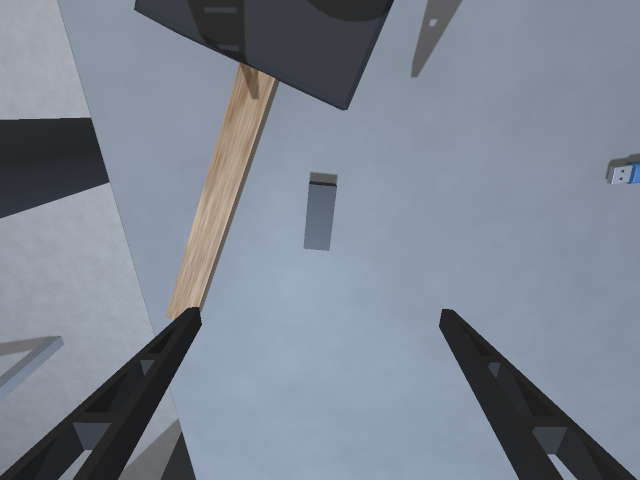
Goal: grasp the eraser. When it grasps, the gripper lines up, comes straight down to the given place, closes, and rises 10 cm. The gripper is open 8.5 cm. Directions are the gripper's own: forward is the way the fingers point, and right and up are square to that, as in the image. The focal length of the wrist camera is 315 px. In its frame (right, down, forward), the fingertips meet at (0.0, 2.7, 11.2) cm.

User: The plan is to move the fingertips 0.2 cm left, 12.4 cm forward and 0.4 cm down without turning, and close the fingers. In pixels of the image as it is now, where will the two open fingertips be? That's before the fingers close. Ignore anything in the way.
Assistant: (260, 217) and (377, 218)

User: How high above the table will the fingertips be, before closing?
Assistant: 1.6 cm

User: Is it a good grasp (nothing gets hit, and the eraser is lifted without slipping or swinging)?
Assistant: No.

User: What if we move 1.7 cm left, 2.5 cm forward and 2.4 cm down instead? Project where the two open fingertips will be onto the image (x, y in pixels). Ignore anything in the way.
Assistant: (191, 326) and (376, 327)

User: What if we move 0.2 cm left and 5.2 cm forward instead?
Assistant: (233, 254) and (400, 255)
